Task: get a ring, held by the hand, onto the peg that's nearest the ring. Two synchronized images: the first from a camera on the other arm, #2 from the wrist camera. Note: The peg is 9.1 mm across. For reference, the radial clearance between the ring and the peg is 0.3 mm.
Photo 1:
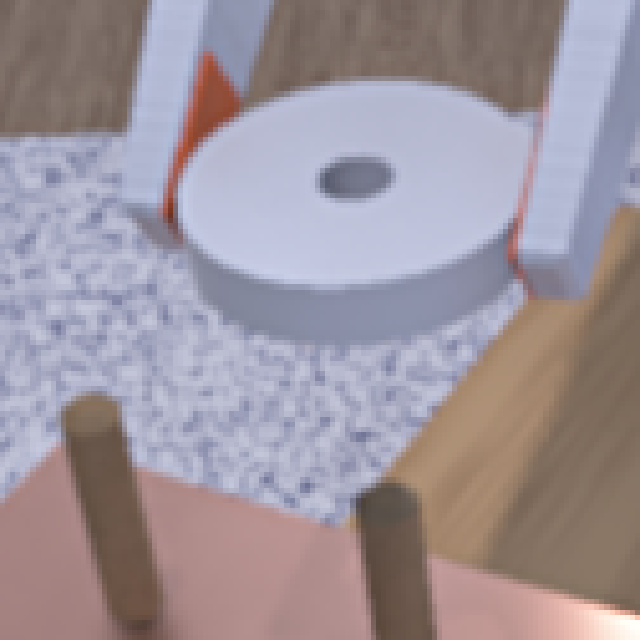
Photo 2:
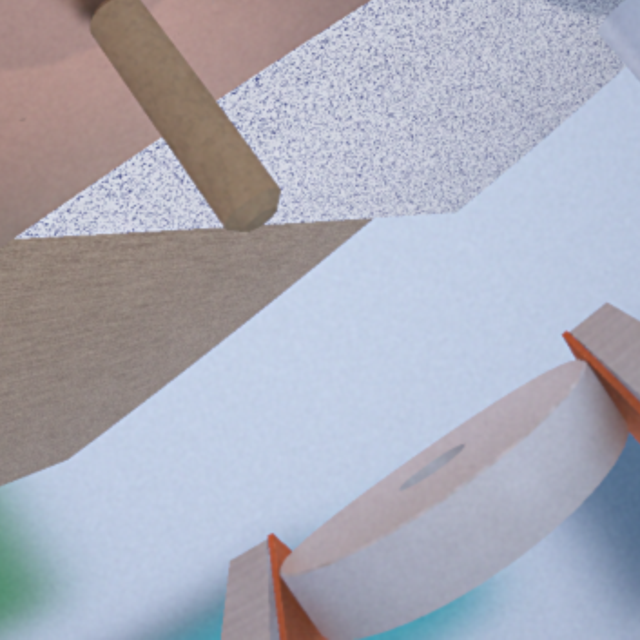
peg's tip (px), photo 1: x=385, y=492
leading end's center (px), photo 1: x=364, y=241
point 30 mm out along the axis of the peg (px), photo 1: x=360, y=311
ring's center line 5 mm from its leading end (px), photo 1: x=359, y=207
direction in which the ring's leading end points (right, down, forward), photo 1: [0.08, 0.70, 0.70]
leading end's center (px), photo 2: x=432, y=467
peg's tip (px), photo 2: x=260, y=220
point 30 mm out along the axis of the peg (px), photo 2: x=393, y=409
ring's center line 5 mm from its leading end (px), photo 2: x=454, y=499
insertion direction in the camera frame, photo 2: [-0.54, -0.78, 0.31]
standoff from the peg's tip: 38.4 mm
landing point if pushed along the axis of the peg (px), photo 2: x=256, y=214
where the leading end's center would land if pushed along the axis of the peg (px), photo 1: x=395, y=477
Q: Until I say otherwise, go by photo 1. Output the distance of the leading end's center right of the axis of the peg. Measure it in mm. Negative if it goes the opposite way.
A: 1.7
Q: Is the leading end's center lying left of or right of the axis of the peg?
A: right
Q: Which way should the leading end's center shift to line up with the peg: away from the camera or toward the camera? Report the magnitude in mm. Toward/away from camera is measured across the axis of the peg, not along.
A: toward, 2.9 mm
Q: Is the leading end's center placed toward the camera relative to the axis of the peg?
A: no
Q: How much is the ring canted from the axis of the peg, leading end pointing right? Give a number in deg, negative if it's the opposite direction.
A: 0
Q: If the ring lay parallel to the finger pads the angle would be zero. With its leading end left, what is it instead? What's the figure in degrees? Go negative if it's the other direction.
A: 0
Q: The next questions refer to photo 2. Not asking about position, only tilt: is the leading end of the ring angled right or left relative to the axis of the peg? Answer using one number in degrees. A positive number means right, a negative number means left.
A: 0
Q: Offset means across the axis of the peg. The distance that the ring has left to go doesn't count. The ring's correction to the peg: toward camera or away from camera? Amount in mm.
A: Away from camera, 3.4 mm.
